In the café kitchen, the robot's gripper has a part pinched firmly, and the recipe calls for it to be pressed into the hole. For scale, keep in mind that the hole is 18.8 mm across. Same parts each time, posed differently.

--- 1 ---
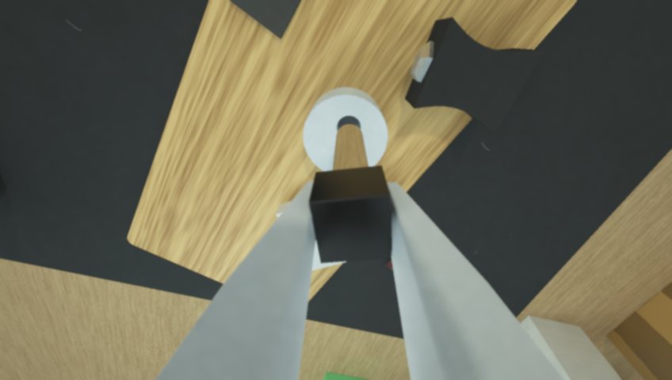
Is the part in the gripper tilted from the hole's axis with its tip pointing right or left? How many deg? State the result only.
0°
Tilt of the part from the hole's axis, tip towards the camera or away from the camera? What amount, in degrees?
away, 1°
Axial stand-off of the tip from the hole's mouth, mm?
Can't tell exactly at this size: roughly 24 to 47 mm. A closer look would help.

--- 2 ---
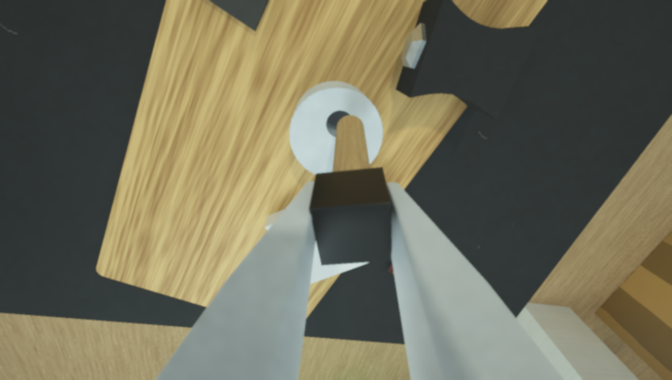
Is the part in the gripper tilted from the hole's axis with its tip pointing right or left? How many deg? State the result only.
right, 7°
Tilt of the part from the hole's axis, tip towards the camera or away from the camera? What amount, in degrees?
towards, 2°
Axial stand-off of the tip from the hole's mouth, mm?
Can't tell exactly from nearly end-on: roughly 6 to 27 mm. A side view would help.

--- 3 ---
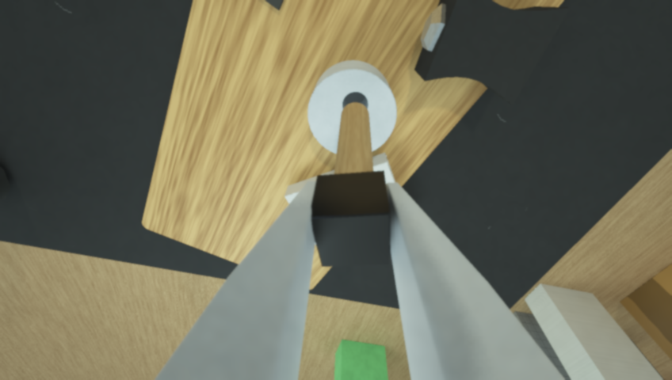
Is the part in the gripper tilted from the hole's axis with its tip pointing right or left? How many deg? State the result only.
right, 1°
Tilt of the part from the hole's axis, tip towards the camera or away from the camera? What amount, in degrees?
towards, 4°
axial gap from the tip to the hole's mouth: 29 mm

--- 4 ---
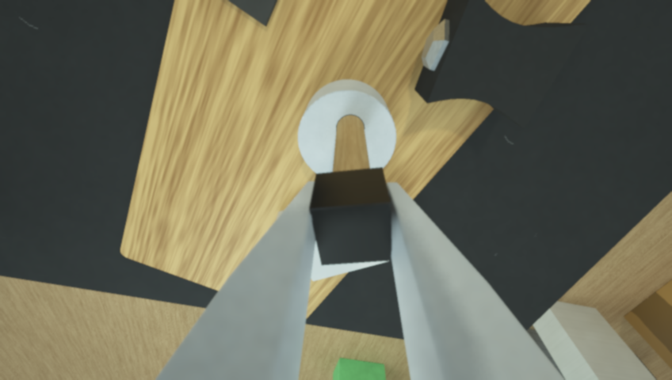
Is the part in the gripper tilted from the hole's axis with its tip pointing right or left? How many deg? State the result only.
0°
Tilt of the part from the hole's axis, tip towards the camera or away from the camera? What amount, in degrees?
0°
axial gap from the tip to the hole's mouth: 0 mm

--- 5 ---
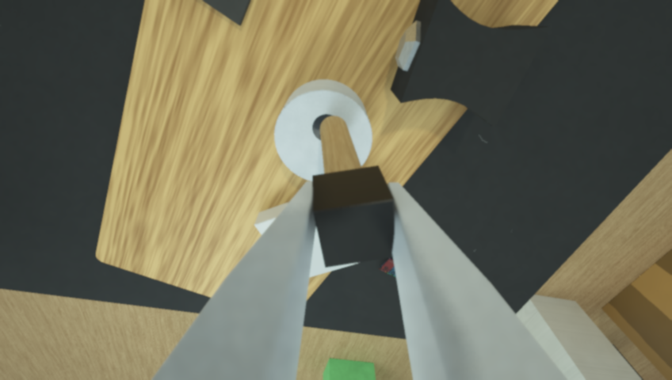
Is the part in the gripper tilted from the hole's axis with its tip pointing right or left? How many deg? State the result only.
left, 4°
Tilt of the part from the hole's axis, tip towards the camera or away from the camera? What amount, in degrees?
0°
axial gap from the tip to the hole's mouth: 2 mm

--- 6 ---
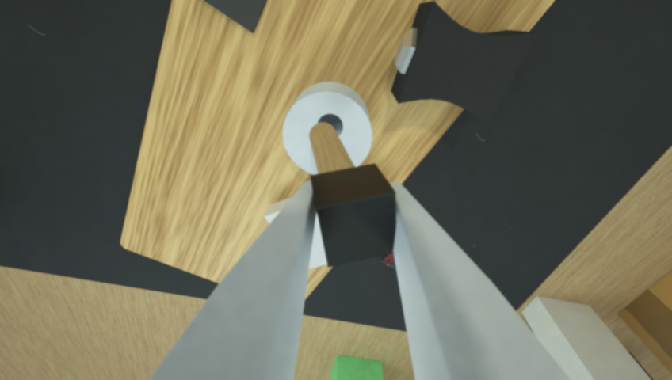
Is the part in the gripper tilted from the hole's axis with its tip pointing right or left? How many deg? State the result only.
left, 10°
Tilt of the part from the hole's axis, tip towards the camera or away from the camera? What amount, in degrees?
away, 5°
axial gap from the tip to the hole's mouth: 19 mm
